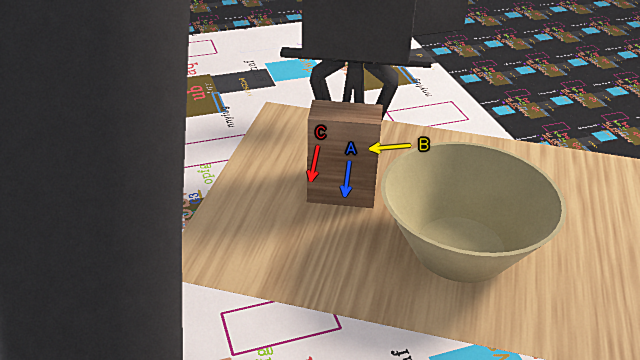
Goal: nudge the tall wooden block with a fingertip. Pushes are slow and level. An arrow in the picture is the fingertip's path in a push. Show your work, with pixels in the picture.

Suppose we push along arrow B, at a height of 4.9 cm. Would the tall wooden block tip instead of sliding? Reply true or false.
Center of mass: (343, 155)
Path: (409, 145) to (370, 148)
The push is 4.9 cm up, and the edge of the base is 3.3 cm past the center of mass.
Tipping takes table friction over about 0.7, and most tables have less.
Answer: false
